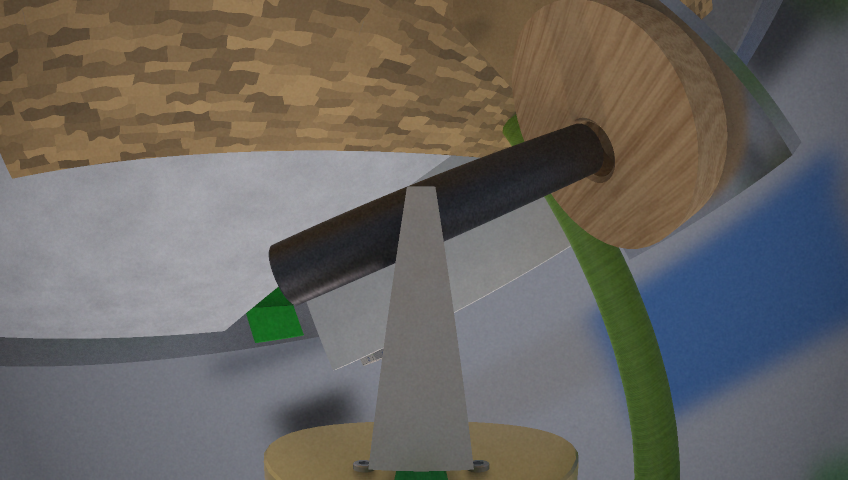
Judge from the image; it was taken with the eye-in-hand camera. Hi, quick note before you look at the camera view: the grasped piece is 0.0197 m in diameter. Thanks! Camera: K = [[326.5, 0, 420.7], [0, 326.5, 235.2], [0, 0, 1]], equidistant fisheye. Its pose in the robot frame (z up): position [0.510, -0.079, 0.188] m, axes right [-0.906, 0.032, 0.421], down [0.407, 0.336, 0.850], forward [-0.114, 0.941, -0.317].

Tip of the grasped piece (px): [584, 148]
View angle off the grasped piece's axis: 49°
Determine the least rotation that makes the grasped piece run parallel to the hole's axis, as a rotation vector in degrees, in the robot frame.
[0, 0, 2]
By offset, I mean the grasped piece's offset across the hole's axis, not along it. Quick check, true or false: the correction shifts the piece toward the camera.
False
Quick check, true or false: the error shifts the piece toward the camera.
True
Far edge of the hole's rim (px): [575, 157]
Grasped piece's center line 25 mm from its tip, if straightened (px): [532, 171]
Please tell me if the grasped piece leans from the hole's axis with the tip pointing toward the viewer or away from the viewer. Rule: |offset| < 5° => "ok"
ok
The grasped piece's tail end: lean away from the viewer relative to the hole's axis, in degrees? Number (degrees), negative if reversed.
-2
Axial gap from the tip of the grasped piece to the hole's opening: 4 mm
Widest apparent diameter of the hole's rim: 58 px
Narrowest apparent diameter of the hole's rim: 35 px
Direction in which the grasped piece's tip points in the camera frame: [0.91, -0.39, 0.15]
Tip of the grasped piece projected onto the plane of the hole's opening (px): [591, 145]
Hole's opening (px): [590, 150]
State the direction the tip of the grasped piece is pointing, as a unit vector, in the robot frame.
[-1.00, 0.04, 0.00]
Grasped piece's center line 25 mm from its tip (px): [533, 169]
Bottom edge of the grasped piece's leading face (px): [594, 173]
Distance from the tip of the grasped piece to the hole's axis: 3 mm
